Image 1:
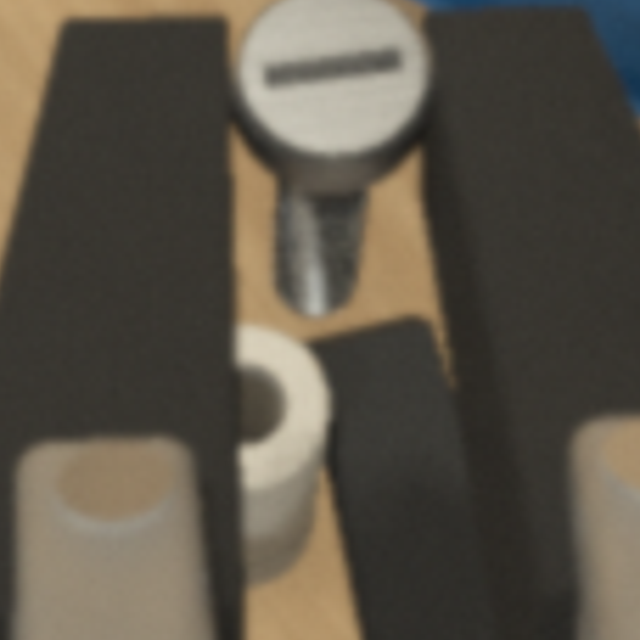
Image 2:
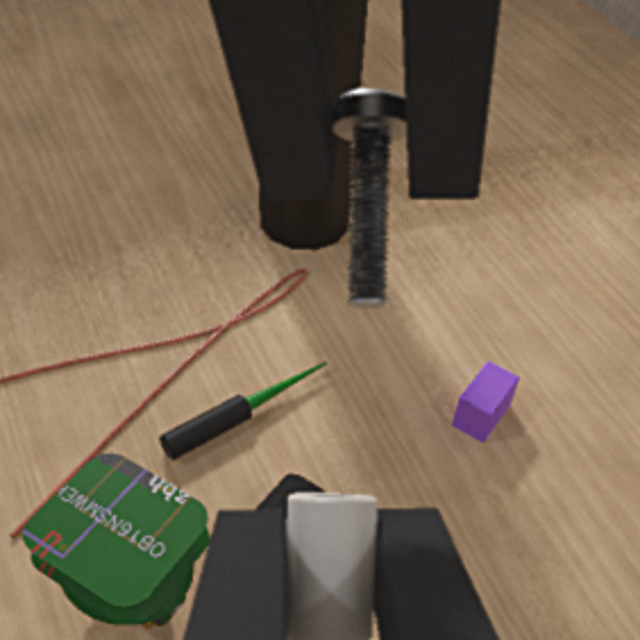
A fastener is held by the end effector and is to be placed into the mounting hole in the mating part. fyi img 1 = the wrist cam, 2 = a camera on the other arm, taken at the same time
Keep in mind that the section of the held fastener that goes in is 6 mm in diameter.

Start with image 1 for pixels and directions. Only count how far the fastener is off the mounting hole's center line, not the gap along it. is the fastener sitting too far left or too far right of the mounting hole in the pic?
too far right
